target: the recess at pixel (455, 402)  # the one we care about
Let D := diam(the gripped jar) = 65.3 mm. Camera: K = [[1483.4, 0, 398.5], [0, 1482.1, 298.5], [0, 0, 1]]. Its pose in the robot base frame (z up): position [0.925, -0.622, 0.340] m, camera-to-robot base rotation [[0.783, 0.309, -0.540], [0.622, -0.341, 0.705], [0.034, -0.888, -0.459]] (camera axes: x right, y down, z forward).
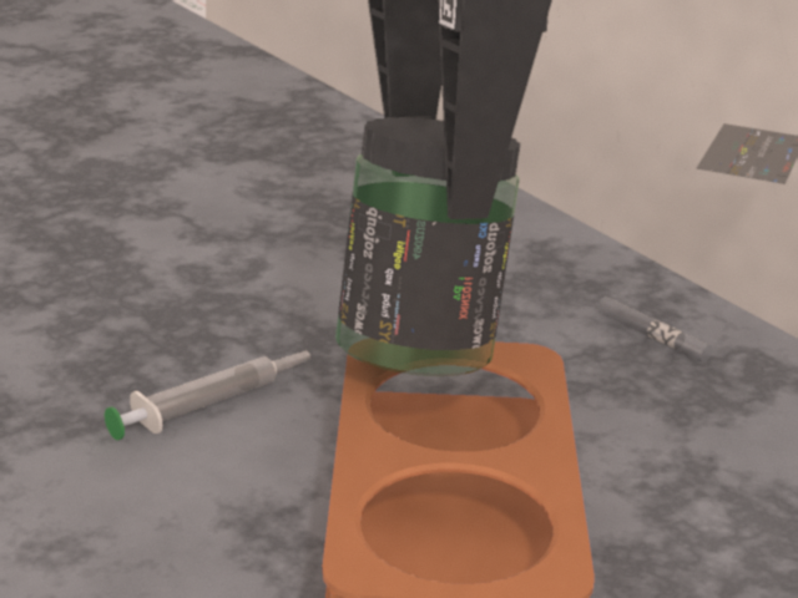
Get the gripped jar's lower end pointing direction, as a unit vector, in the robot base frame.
[0.04, -0.20, -0.98]
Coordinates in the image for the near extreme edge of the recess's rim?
(453, 448)
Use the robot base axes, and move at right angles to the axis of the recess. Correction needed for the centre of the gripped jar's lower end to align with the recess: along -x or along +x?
+x
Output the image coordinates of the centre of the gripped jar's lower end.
(413, 349)
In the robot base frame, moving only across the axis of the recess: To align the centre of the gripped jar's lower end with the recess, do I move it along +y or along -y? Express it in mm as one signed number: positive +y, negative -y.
-7
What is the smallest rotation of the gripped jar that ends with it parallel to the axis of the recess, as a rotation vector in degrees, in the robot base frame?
[11, 2, 0]
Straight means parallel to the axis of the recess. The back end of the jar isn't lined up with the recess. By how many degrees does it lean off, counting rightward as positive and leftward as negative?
+5°
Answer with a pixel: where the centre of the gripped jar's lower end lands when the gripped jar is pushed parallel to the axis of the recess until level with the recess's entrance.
(412, 372)
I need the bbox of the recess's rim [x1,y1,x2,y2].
[370, 360, 539, 448]
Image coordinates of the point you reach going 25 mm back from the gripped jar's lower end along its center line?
(421, 292)
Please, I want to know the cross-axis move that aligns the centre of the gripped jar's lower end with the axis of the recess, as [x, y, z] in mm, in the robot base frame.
[27.3, -7.3, 0.0]
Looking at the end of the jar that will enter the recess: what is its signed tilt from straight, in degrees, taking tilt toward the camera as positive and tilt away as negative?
11°
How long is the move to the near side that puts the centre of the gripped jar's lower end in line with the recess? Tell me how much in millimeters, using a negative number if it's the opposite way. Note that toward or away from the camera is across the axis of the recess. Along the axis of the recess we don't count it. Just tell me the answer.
22
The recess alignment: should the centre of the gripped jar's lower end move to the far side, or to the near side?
near side
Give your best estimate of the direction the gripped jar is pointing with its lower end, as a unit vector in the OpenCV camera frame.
[-0.12, 0.95, 0.29]
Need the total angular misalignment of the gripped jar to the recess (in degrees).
12 deg
